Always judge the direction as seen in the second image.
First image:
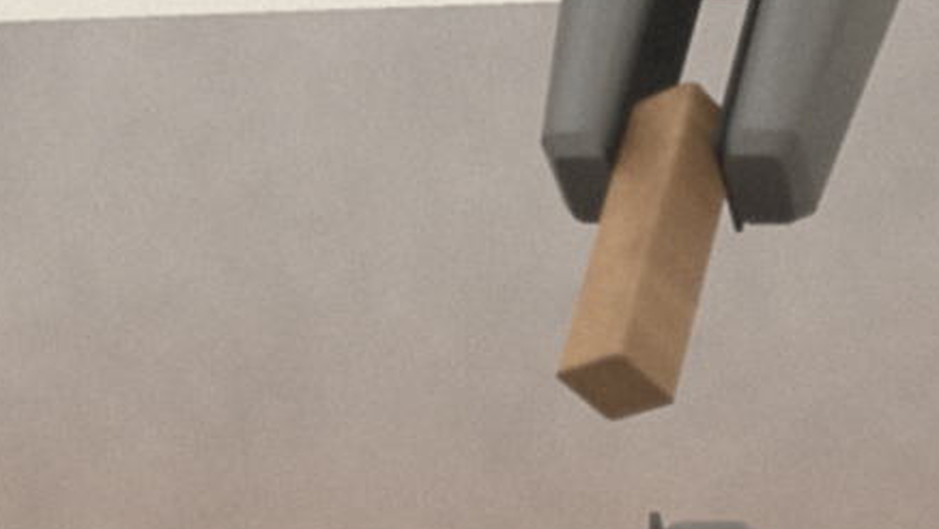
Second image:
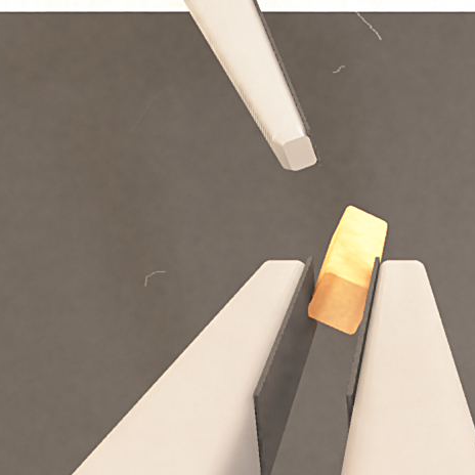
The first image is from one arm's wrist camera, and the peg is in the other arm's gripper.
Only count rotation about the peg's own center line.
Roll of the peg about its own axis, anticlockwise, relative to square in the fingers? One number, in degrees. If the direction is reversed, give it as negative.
-26.7
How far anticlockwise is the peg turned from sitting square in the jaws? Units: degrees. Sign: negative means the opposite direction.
-26.7
